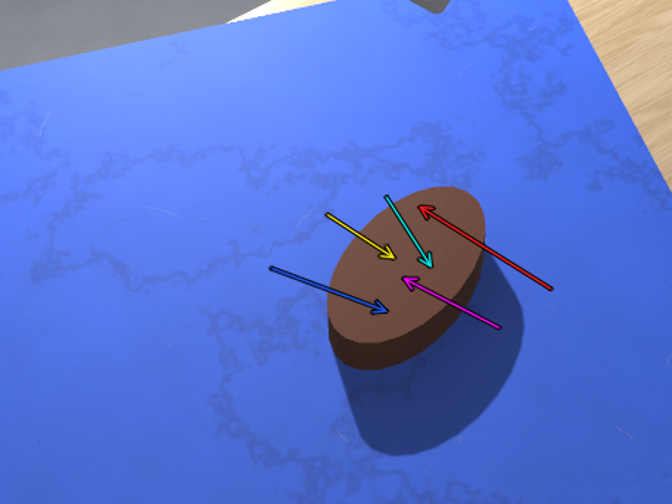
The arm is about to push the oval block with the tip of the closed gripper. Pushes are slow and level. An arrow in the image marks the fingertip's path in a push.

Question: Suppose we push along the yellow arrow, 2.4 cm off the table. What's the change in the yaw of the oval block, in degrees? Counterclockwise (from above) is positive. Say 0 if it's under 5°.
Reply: 0
